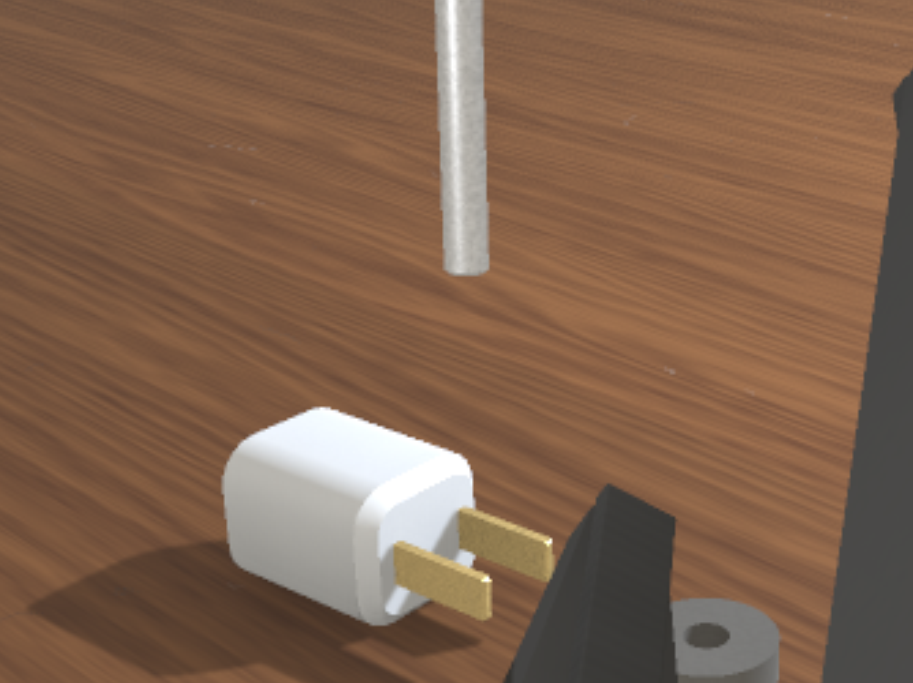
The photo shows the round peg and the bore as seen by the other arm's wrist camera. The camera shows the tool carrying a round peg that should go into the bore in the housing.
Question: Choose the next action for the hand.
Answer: Swing the round peg's top 5° toward the camera, pivoting on its tip. Move the round peg 2.42 cm right and 1.21 cm toward the camera. Then push it straight in.
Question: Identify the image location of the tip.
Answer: [466, 271]
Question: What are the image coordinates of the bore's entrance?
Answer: [706, 635]
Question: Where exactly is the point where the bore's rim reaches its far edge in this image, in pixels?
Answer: [704, 623]
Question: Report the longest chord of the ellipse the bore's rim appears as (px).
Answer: 47
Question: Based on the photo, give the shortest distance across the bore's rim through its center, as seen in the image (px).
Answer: 25
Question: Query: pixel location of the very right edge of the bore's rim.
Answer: [729, 634]
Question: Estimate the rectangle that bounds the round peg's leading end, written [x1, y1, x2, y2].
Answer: [448, 267, 484, 276]
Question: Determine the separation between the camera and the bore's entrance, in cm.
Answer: 18.3 cm
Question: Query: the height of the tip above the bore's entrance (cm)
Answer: 3.69
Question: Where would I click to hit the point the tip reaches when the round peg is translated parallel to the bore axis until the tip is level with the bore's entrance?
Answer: [480, 584]
